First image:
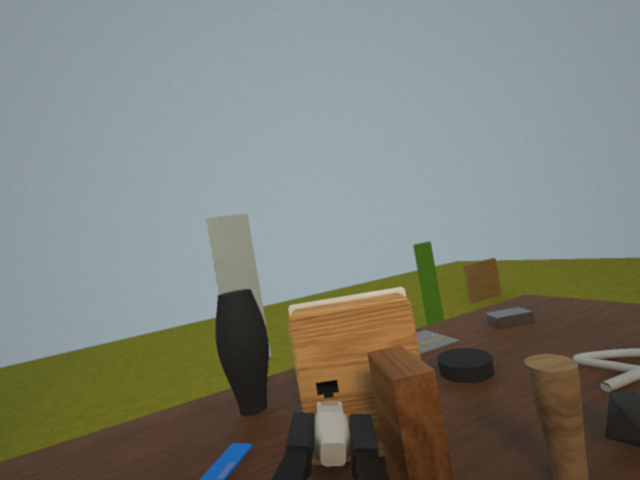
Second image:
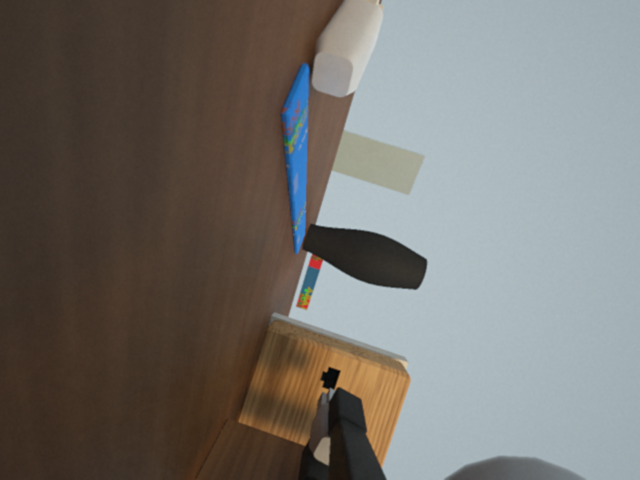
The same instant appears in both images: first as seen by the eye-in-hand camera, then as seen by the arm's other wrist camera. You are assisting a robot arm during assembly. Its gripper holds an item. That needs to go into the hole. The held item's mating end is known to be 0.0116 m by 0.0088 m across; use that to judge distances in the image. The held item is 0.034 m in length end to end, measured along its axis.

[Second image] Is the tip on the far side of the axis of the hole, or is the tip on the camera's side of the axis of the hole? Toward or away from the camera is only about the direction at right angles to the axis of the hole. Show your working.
The second image: tip at [330, 401], hole at [331, 378]
The first image: tip at [329, 408], hole at [327, 387]
Let g be the gap along the axis, d the offset away from the second image's camera, and s the offset to the right in the second image
s ≈ -0.4 mm
In the second image it looks 9.8 mm out along the axis: 0.38 g + 0.92 d = 9.8
In the first image it looks 9.0 mm out along the axis: 0.41 g - 0.44 d - 0.8 s = 9.0
Solving: g = 22.6 mm, d = 1.3 mm
=> far side
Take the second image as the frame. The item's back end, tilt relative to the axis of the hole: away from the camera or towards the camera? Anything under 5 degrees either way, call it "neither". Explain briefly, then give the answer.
If it were straight, the item would be seen about 26° from end-on
It's seen about 29° from end-on
Its back end leans 29 - 26 = 3° away from the camera, so its tip points towards the camera
=> neither
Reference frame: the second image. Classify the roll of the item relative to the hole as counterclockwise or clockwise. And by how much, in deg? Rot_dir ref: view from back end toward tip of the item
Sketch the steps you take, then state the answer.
Across its tip, its midline runs from [322, 396] to [338, 405]
Matched to the hole, that would run from [321, 398] to [339, 404]
So it's rolled about 10° clockwise
=> clockwise, 10 degrees
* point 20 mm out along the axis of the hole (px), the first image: [326, 405]
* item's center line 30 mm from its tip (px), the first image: [332, 447]
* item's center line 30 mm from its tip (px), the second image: [328, 443]
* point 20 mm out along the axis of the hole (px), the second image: [331, 396]
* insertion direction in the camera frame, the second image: [0.04, 0.01, 1.00]
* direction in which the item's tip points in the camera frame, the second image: [0.05, -0.05, 1.00]
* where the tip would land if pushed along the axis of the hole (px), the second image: [330, 381]
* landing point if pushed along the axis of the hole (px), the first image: [329, 387]
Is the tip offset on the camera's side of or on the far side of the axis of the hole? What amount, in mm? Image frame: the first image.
camera's side, 0.2 mm
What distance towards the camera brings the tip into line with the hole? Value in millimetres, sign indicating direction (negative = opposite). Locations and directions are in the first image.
-0.2
